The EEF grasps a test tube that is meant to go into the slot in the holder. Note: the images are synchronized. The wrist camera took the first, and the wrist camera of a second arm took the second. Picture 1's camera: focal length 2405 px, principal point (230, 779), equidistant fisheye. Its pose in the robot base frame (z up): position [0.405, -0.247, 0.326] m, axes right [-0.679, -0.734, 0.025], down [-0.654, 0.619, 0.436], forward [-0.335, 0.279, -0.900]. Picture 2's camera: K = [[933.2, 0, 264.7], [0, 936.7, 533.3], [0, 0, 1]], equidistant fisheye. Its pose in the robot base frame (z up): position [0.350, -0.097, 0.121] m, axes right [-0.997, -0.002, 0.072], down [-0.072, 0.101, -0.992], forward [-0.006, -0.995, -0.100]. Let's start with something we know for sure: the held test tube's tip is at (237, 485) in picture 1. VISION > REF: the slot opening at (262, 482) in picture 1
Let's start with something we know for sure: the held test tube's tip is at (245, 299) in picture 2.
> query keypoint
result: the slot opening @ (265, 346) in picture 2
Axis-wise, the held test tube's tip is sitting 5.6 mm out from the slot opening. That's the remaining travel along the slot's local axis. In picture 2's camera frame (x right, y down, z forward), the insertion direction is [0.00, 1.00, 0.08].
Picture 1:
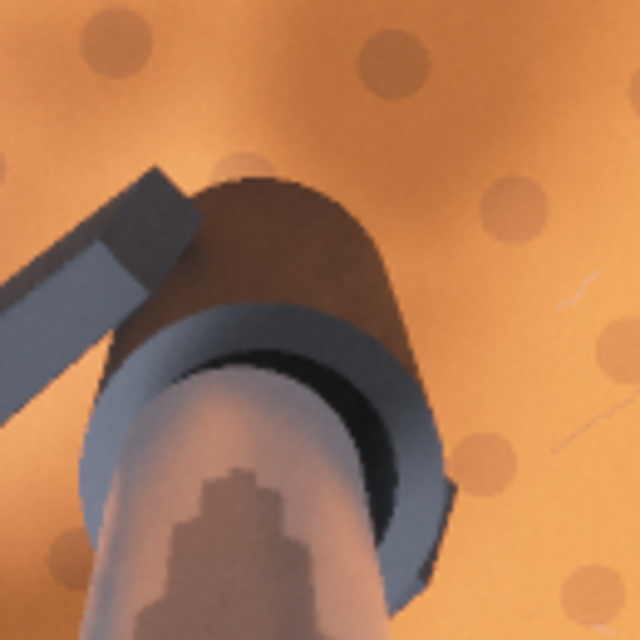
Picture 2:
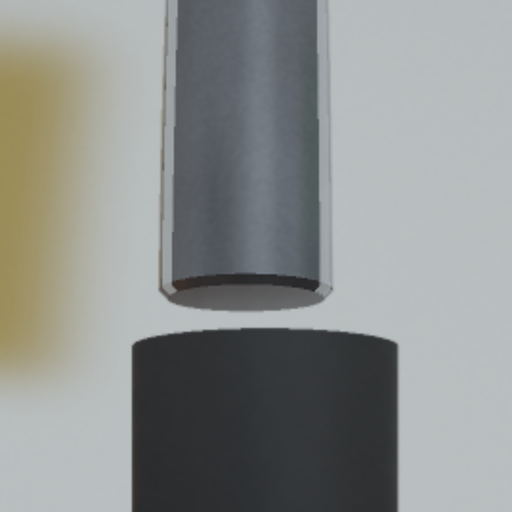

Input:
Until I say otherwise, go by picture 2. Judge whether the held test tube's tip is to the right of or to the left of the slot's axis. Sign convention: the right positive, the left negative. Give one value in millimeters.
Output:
-2.3
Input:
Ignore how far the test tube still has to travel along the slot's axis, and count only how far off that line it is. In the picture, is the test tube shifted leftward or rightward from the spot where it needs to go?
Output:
It's shifted leftward.
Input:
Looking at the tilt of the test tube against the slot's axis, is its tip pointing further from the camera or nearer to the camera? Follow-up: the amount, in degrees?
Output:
0.0°
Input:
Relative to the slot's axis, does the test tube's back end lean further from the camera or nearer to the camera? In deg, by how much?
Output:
0.0°
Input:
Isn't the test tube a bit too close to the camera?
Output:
Yes
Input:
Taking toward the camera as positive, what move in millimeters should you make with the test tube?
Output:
-0.7 mm
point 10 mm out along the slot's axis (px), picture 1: (263, 513)
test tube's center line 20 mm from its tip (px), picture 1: (236, 554)
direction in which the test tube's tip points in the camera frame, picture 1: [0.01, -0.37, 0.93]
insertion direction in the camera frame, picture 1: [0.01, -0.37, 0.93]
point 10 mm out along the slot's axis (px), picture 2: (265, 264)
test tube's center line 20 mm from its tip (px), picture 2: (246, 139)
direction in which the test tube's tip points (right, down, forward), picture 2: [0.00, 1.00, 0.08]
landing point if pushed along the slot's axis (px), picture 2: (245, 346)
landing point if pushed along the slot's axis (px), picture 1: (238, 469)
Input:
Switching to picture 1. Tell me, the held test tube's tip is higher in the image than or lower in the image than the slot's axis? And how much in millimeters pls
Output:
higher, 1.2 mm
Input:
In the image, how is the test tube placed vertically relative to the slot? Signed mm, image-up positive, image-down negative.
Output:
+1.2 mm
